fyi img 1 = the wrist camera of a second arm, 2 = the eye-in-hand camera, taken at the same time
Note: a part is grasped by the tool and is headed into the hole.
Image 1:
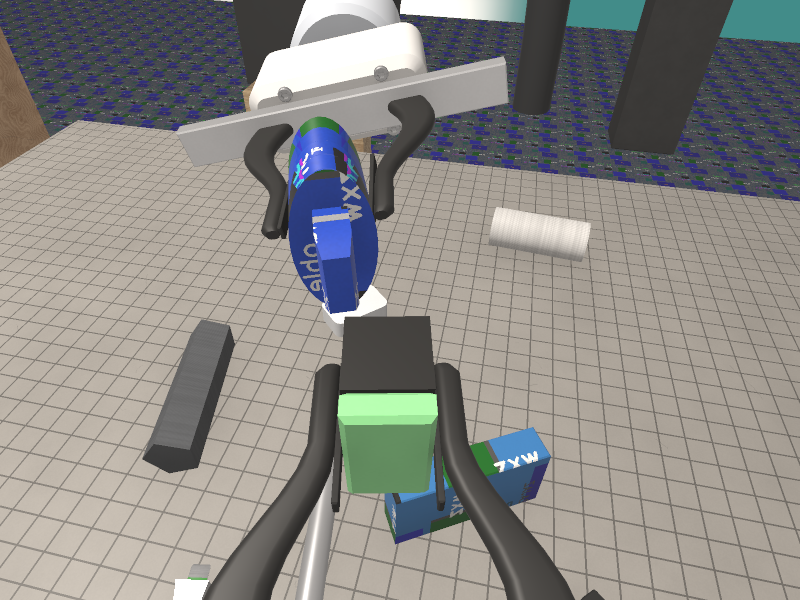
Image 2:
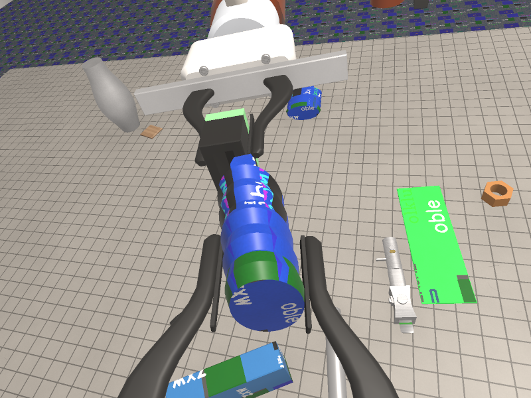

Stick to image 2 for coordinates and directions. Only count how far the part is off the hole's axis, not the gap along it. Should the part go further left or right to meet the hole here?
left
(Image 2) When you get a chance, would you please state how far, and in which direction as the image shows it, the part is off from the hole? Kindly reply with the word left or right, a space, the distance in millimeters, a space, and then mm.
right 6.5 mm
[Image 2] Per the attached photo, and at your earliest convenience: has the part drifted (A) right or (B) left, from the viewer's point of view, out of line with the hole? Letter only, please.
A
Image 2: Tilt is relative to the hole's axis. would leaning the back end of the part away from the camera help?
no
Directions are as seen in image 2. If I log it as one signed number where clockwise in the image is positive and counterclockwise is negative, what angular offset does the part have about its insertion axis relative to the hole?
2°
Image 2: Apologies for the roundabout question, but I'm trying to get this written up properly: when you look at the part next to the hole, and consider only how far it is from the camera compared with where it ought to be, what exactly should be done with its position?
Move it farther from the camera
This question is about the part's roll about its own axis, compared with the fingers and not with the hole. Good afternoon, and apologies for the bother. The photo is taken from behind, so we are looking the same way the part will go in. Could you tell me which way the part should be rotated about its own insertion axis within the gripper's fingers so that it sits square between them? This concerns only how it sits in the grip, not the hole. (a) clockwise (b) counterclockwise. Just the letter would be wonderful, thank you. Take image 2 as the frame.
a
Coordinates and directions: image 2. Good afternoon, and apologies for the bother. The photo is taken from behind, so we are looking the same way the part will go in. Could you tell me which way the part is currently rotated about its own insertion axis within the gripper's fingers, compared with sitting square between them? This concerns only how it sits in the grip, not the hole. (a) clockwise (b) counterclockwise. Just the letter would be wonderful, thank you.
b
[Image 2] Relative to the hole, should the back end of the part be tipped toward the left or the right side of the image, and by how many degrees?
Toward the left side, 10 degrees
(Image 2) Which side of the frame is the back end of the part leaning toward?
Right
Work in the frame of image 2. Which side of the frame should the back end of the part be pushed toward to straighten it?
Left
